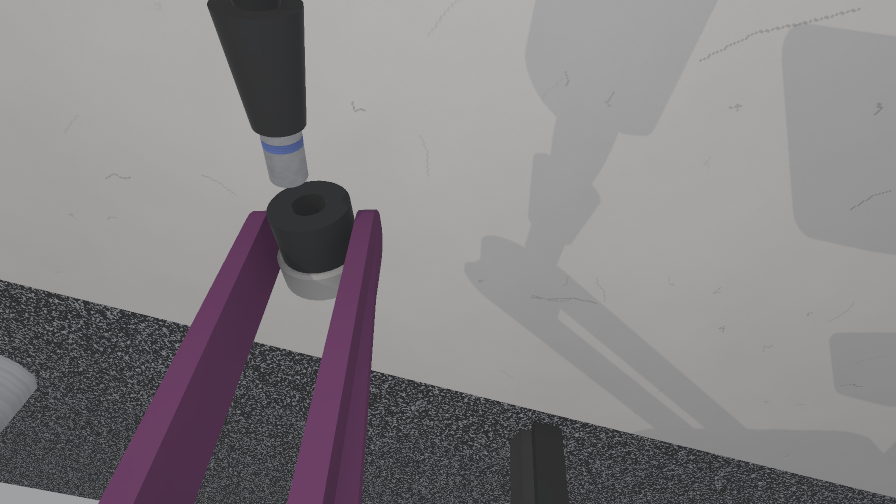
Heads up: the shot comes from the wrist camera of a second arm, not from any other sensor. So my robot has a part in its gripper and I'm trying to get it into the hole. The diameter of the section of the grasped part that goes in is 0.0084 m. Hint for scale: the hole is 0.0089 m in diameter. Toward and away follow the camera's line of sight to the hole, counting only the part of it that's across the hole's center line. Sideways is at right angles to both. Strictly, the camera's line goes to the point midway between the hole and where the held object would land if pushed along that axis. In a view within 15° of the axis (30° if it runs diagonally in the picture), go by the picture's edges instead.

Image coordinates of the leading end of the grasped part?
[289, 177]

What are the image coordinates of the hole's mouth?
[308, 204]

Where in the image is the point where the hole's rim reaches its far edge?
[305, 194]

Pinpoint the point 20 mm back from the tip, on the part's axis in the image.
[273, 92]

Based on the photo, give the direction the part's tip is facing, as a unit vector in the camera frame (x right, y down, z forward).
[-0.09, 0.71, 0.70]

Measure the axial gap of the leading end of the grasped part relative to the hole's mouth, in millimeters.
11.9

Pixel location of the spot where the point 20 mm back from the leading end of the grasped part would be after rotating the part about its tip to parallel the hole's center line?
[262, 91]

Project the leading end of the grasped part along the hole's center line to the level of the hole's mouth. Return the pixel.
[302, 218]

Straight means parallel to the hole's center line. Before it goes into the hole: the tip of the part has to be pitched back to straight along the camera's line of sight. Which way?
Toward the lens

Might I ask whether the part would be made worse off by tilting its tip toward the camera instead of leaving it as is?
No

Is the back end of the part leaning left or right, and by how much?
Right, 5°

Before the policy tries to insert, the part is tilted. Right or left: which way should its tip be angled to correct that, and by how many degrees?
Right, 5 degrees

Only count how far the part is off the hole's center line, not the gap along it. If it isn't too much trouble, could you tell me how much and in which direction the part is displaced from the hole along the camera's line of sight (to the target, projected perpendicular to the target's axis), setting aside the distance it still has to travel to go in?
4.7 mm toward the camera

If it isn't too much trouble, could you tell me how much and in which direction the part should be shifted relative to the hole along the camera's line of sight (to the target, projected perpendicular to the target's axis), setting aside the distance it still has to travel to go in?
4.7 mm away from the camera
